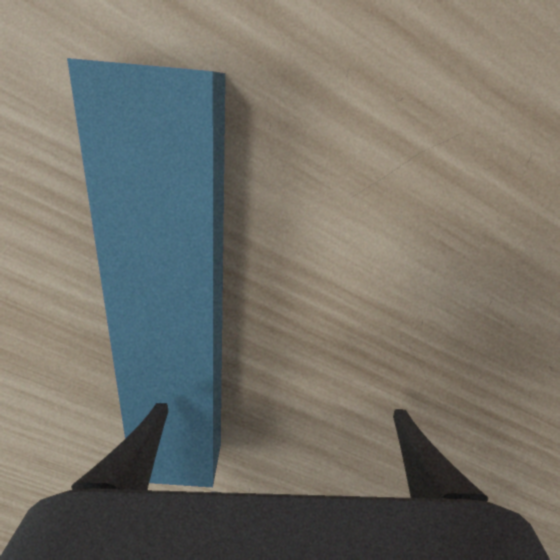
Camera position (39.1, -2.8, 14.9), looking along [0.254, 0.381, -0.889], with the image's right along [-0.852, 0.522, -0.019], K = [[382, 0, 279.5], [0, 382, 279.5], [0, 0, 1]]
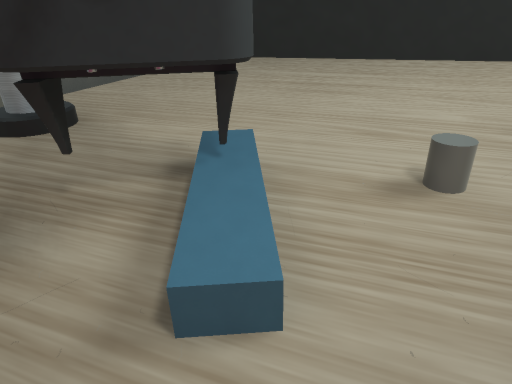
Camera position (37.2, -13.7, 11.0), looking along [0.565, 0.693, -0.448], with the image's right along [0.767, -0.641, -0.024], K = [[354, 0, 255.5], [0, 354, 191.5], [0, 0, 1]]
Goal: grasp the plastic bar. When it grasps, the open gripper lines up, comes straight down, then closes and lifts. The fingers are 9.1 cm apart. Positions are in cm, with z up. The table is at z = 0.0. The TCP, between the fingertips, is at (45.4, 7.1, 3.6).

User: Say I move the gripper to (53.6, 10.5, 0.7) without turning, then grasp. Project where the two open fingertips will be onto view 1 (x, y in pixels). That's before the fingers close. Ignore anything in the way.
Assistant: (106, 461) and (269, 466)

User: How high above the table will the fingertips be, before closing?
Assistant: 0.7 cm

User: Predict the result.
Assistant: A finger catches its edge, and pushes it aside.
